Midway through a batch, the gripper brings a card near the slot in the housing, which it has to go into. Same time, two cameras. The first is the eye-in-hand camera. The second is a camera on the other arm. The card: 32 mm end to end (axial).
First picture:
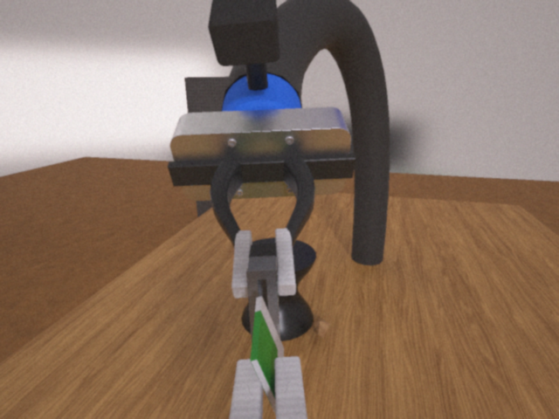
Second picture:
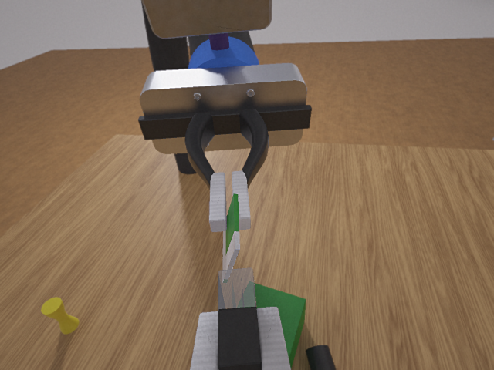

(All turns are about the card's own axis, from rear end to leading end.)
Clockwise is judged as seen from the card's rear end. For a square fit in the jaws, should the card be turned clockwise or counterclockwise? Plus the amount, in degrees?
Clockwise, 17°

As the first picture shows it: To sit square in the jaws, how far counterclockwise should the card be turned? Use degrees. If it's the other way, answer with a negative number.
-17

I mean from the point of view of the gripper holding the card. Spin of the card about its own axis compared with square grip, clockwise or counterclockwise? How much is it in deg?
Counterclockwise, 17°

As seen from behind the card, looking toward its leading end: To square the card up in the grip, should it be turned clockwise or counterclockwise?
Clockwise
